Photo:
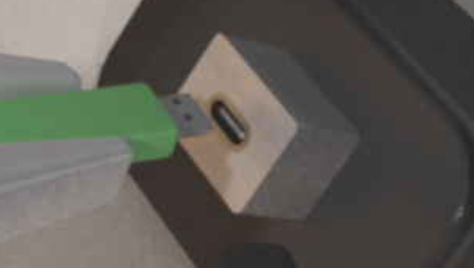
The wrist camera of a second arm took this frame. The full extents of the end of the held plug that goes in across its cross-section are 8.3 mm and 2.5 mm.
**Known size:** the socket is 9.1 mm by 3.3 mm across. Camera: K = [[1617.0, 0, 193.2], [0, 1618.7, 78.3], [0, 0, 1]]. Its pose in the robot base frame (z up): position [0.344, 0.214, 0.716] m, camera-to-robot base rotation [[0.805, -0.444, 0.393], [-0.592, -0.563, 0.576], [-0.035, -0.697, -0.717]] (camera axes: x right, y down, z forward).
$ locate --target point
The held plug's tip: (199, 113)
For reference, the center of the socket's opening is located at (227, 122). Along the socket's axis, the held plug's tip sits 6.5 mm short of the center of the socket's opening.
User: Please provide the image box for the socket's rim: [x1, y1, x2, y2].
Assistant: [210, 99, 245, 145]
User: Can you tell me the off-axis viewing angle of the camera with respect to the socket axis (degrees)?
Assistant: 45°
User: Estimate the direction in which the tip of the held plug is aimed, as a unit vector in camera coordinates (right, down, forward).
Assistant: [0.85, -0.11, 0.52]
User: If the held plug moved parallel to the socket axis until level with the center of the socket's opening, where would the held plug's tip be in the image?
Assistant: (230, 118)
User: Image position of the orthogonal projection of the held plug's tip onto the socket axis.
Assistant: (196, 116)
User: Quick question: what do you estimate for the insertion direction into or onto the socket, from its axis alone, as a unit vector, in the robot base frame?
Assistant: [0.78, -0.09, -0.62]
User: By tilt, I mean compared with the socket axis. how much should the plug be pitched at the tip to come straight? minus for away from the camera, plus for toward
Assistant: -12°
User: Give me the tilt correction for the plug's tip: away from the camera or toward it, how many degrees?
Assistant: Away from the camera, 12°
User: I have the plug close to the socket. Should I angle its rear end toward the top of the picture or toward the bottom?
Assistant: Top
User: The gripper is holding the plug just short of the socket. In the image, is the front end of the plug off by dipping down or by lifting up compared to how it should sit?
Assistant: up
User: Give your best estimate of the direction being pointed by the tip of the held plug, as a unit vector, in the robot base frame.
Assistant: [0.93, -0.14, -0.33]
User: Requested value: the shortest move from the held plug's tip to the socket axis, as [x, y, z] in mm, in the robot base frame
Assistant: [-0.4, 0.1, -0.5]
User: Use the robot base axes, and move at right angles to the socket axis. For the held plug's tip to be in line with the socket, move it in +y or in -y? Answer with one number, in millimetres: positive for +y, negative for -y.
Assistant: 0
